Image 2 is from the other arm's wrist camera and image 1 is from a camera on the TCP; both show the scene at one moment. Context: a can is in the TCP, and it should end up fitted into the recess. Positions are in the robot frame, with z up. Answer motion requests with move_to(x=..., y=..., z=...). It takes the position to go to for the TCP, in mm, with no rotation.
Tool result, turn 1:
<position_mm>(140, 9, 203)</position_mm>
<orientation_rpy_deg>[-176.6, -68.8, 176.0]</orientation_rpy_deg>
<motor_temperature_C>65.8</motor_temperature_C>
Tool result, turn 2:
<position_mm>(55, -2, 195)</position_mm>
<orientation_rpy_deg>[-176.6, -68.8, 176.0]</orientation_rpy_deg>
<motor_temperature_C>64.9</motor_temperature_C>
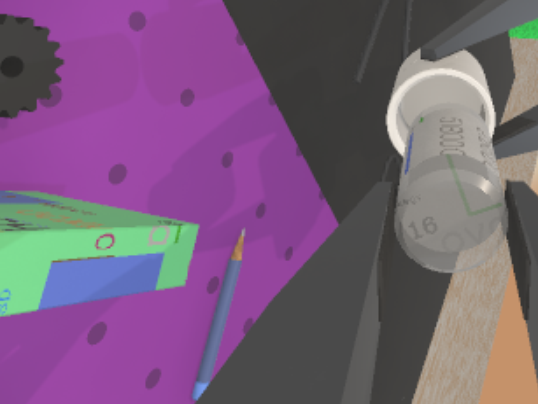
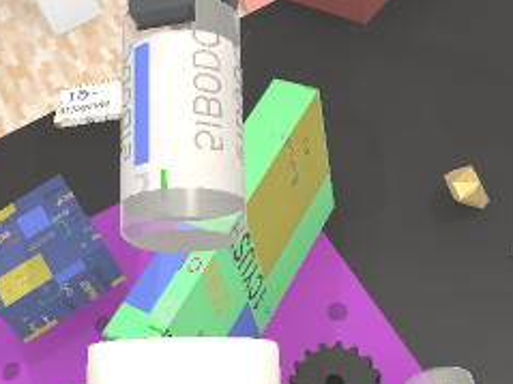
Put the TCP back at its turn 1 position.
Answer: move_to(x=140, y=9, z=203)
